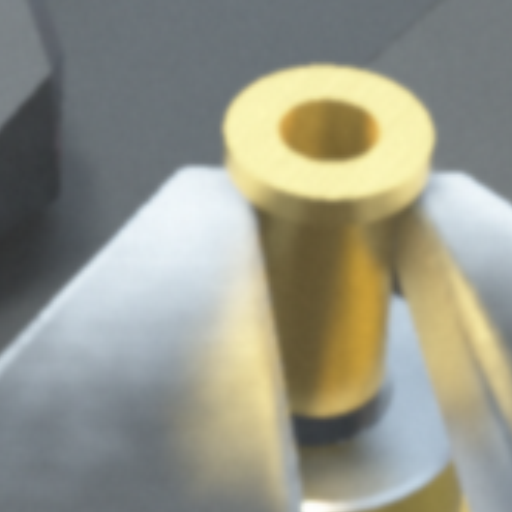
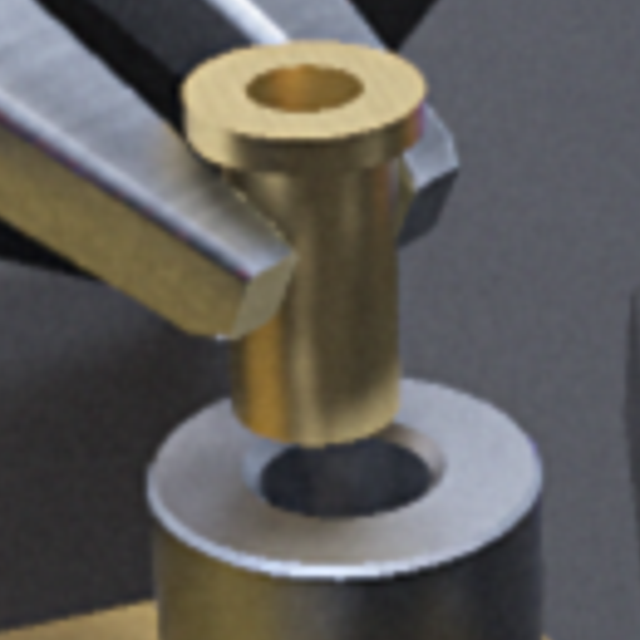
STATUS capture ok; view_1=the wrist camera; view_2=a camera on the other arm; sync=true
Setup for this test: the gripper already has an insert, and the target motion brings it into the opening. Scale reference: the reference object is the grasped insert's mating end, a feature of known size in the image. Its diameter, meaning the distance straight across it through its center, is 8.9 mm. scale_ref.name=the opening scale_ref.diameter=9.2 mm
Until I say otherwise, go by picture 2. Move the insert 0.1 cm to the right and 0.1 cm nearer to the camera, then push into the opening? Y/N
Yes. It's already straight, so go ahead.
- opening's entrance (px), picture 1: (307, 383)
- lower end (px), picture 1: (313, 362)
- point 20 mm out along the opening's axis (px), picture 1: (327, 126)
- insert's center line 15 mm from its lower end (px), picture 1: (326, 168)
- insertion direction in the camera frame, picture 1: [-0.08, 0.88, 0.47]
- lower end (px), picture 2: (316, 403)
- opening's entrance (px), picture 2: (344, 466)
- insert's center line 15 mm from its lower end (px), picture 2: (306, 140)
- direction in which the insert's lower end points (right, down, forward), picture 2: [-0.01, 0.85, 0.52]
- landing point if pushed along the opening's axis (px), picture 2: (318, 457)
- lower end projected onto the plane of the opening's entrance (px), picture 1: (310, 402)

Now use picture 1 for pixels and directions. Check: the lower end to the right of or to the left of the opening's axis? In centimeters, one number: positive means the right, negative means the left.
0.0
